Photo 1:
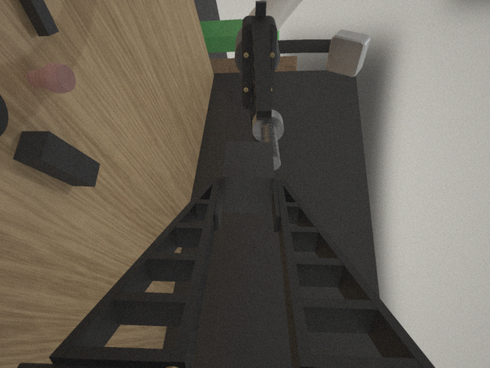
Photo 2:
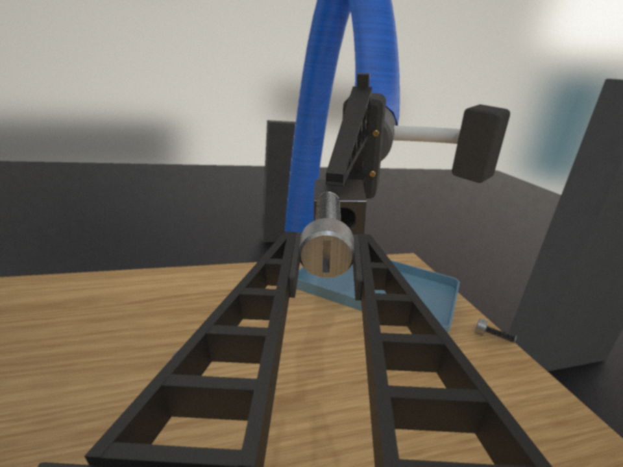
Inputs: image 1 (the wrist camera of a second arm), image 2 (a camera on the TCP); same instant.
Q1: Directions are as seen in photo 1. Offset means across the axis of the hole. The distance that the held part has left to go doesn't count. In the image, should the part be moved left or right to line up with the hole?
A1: Left
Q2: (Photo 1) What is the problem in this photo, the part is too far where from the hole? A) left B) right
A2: B
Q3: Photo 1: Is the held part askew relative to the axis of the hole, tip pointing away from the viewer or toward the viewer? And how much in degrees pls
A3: Toward, 1°
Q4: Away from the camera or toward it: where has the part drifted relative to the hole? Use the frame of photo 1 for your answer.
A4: Away from it
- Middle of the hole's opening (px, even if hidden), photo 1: [252, 157]
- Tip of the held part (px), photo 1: [271, 164]
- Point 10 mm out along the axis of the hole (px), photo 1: [253, 147]
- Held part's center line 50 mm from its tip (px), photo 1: [267, 122]
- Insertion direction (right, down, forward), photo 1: [-0.03, 0.70, -0.72]
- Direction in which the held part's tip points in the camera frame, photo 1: [0.00, 0.68, -0.73]
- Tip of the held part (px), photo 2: [328, 201]
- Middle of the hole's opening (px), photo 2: [343, 219]
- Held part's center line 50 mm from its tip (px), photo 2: [326, 256]
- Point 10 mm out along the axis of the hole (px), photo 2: [343, 228]
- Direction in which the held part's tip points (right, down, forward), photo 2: [0.05, -0.51, 0.86]
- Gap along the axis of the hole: 3.8 mm
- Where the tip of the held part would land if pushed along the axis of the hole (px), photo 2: [328, 198]
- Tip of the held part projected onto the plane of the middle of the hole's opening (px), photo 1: [271, 168]
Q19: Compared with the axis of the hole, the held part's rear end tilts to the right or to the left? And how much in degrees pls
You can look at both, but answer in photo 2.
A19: Left, 1°
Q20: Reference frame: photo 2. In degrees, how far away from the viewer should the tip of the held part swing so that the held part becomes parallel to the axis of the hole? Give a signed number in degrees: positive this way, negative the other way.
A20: 1
